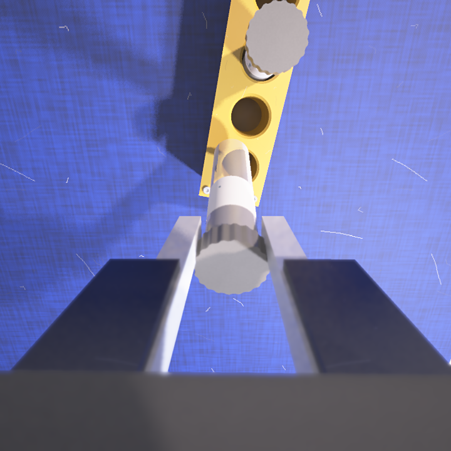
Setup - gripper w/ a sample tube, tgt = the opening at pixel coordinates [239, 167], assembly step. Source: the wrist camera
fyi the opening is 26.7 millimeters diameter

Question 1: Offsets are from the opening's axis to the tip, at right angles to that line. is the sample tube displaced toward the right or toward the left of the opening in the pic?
toward the left
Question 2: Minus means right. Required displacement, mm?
-6.3 mm
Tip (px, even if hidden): [231, 155]
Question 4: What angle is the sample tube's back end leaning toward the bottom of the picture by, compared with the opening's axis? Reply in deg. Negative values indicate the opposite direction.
14.8
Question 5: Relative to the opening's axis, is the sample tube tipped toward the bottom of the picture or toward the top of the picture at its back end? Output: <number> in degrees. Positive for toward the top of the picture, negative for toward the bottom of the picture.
-14.8
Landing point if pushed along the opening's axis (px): [230, 151]
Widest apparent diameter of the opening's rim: 36 px
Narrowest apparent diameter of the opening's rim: 35 px
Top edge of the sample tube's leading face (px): [231, 139]
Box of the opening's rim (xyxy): [221, 149, 257, 185]
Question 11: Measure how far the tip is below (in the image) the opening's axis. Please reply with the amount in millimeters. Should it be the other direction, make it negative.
-11.8
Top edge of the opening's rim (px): [239, 149]
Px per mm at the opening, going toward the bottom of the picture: 1.3
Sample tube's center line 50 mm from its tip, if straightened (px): [232, 169]
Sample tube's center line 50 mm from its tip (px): [231, 192]
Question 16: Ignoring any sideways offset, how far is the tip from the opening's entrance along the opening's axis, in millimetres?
Hard to tell when looking along the axis: roughly 9 to 33 mm. A side view would help.
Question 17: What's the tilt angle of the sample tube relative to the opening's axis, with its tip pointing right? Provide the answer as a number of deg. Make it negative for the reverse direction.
0.7
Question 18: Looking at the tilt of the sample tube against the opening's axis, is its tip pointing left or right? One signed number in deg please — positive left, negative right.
-0.7
